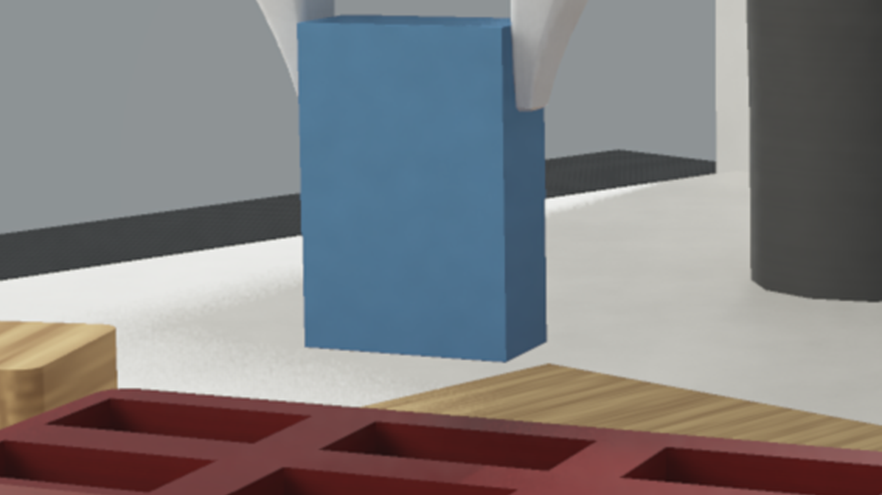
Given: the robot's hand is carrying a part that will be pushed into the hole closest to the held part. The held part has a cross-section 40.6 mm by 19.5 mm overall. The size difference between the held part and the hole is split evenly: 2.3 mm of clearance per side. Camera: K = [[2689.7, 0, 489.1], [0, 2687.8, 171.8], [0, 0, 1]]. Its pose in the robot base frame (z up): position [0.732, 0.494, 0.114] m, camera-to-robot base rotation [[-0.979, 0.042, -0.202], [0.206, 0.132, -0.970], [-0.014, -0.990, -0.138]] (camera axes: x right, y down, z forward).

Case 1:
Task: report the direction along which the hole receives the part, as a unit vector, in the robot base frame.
[0.00, 0.00, -1.00]
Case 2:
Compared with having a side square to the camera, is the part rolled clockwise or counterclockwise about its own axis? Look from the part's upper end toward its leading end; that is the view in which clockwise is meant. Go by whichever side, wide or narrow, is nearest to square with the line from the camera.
Clockwise
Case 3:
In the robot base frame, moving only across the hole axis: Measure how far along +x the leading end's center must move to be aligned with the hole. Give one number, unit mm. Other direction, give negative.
-4
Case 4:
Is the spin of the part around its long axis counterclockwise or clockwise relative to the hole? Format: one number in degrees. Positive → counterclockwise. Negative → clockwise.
0
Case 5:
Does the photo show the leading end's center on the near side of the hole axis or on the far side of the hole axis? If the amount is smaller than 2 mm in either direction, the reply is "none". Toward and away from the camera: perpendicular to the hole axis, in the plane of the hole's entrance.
Far side
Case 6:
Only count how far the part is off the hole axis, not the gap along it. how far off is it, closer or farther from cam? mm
farther, 11 mm
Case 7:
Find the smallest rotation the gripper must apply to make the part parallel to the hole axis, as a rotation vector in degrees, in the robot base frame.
[0, 0, 0]
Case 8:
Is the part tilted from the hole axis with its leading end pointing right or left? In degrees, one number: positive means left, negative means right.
0
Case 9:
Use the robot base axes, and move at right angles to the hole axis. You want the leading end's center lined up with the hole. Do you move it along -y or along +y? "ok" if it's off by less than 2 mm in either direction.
+y
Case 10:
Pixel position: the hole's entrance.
(458, 445)
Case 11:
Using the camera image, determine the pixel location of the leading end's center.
(426, 345)
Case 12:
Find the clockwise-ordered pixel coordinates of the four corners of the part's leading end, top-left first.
(304, 347), (351, 328), (547, 342), (506, 363)
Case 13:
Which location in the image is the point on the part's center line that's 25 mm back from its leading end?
(423, 212)
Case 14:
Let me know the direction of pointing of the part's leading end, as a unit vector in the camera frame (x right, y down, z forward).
[0.01, 0.99, 0.14]
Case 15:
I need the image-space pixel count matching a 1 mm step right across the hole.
5.5
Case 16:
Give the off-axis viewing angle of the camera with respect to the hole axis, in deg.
76
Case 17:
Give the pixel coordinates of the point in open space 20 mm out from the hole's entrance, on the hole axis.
(456, 337)
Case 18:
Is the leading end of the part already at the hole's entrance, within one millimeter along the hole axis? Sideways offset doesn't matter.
No
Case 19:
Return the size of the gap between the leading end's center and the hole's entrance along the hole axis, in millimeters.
16
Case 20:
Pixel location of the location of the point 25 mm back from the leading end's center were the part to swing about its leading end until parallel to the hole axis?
(423, 212)
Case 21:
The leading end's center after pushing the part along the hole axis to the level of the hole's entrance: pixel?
(427, 431)
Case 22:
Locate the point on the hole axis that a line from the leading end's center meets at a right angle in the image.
(456, 356)
